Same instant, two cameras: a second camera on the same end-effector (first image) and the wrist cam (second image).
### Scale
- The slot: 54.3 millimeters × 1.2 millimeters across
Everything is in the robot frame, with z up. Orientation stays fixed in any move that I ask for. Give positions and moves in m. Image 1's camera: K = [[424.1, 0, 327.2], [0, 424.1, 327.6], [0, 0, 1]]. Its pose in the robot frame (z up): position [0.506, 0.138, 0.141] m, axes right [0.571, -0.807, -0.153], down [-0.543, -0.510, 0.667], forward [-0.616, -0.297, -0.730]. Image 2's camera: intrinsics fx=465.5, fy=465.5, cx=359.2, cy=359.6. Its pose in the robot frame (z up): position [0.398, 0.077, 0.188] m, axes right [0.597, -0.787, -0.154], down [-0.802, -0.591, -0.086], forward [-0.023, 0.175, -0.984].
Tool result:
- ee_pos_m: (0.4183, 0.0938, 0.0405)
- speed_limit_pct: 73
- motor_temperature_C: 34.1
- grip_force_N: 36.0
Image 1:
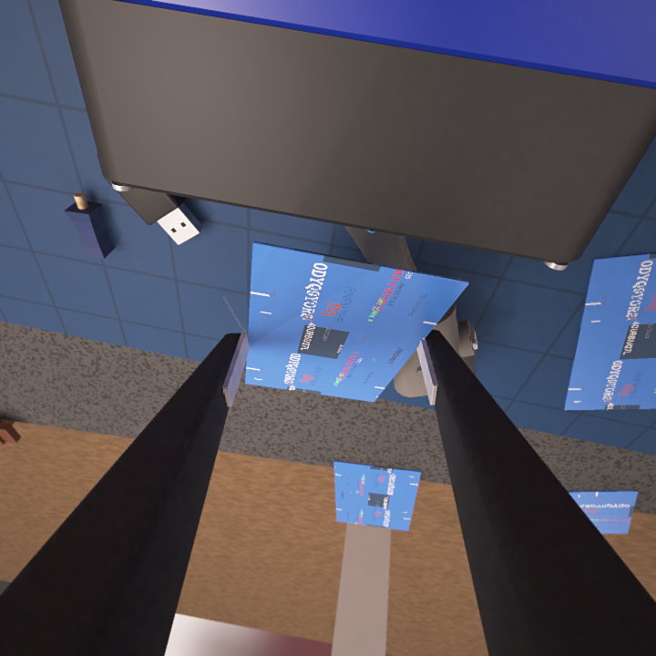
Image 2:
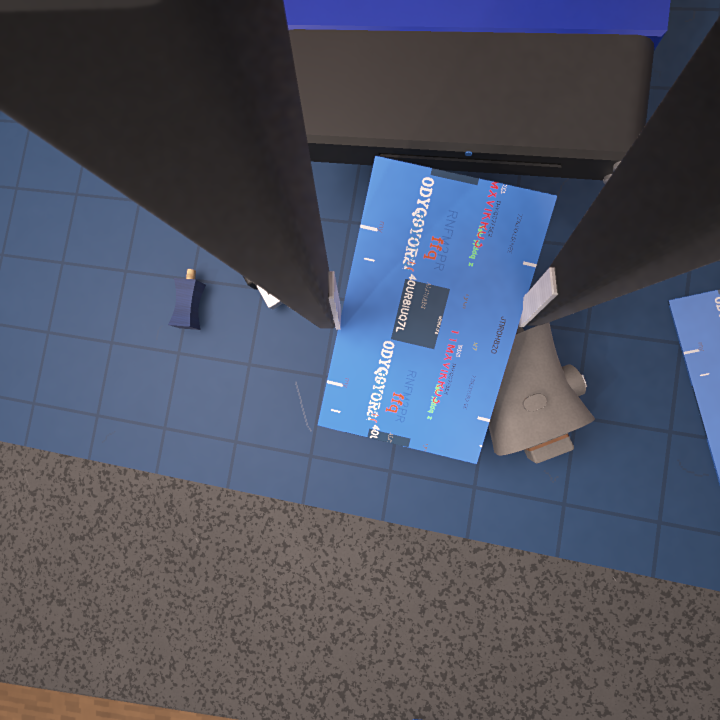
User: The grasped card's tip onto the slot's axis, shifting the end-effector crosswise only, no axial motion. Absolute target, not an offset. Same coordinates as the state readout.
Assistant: (0.4183, 0.0937, 0.0345)
